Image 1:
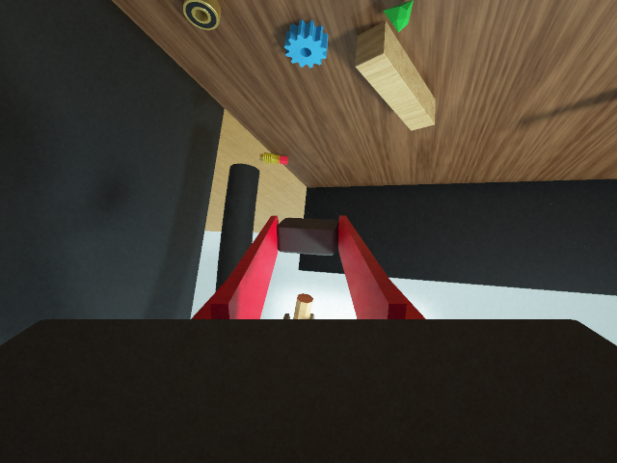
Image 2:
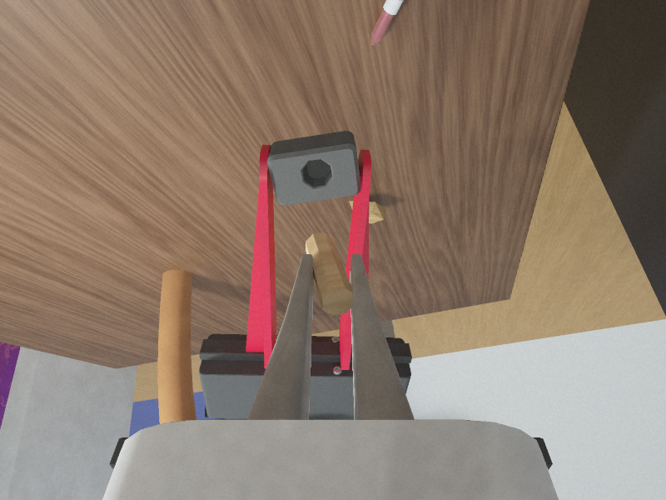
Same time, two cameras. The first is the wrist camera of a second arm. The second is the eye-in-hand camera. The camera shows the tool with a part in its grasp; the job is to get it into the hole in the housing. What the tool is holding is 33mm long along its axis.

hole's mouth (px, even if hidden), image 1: (307, 247)
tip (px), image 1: (305, 298)
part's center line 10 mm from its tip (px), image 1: (302, 312)
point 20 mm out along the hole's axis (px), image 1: (307, 276)
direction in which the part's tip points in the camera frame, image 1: [0.17, -0.92, -0.34]
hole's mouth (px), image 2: (317, 173)
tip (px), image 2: (319, 244)
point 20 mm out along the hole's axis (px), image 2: (316, 197)
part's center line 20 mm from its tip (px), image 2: (330, 277)
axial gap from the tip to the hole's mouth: 26.8 mm
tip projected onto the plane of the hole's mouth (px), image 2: (319, 208)
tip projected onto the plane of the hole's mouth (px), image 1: (304, 256)

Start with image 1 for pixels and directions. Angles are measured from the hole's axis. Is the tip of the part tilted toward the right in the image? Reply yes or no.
yes

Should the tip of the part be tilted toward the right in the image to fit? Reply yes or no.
no

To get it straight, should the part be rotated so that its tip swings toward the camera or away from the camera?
Away from the camera

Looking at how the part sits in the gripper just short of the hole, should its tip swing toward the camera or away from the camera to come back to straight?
Its tip should swing 3° away from the camera.

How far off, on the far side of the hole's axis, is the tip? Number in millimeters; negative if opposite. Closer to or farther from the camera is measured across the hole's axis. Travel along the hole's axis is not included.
-15.2

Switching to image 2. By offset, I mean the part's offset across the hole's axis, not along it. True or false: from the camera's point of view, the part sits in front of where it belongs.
False

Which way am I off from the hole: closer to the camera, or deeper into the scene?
Deeper into the scene.
